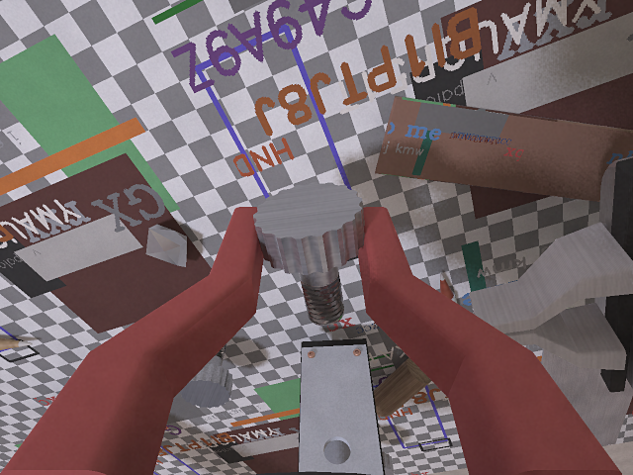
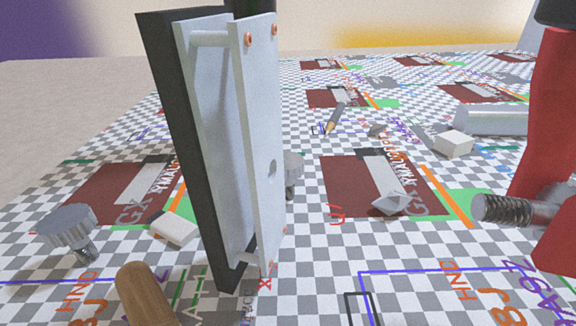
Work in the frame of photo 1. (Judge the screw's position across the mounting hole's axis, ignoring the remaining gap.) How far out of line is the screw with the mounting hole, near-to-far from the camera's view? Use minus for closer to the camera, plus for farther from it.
+2 mm
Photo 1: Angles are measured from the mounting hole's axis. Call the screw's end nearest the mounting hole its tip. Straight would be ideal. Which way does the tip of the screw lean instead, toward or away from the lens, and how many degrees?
Toward the lens, 3°
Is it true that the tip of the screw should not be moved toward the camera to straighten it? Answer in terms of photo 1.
Yes
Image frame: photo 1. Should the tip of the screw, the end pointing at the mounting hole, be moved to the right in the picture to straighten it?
No
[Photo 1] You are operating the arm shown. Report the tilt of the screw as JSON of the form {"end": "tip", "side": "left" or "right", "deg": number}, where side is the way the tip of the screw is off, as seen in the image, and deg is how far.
{"end": "tip", "side": "right", "deg": 4}
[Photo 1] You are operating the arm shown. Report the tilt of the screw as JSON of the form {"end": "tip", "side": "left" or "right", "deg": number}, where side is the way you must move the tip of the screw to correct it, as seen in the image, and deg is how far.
{"end": "tip", "side": "left", "deg": 4}
